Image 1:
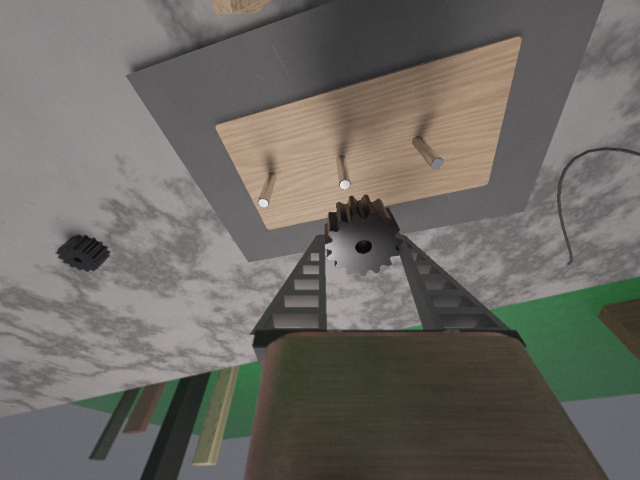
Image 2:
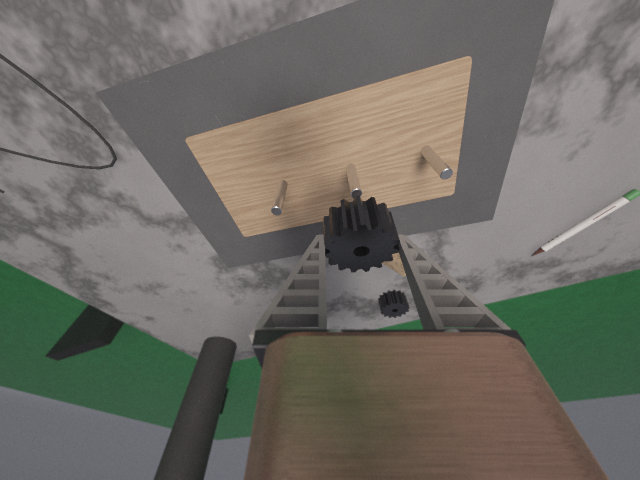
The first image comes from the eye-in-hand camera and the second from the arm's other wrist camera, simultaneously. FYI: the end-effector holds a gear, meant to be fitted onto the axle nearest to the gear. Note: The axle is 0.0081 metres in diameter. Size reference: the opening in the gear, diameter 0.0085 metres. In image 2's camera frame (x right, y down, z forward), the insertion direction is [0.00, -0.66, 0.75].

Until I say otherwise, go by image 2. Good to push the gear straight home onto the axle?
Not yet. Swing the gear's rear end 7.3° nearer to the camera, pivoting on its leading end. Move the gear 3.5 mm to the right and 5.9 mm further from the camera. Then guide it straight on.
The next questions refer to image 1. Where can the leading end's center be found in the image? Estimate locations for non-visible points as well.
[358, 225]
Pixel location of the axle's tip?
[345, 184]
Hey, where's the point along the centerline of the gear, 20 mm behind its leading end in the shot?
[363, 246]
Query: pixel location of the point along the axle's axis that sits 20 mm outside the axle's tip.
[347, 200]
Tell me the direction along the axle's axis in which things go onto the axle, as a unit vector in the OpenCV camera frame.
[0.00, -0.66, 0.75]
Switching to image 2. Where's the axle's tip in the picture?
[356, 194]
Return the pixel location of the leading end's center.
[356, 222]
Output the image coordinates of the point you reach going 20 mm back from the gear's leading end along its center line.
[361, 250]
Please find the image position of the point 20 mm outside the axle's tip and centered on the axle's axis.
[360, 210]
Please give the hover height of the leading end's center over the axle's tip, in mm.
39.4 mm
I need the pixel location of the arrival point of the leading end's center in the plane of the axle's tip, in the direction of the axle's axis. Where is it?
[350, 188]
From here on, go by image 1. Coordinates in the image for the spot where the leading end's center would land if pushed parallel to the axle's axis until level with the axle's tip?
[351, 191]
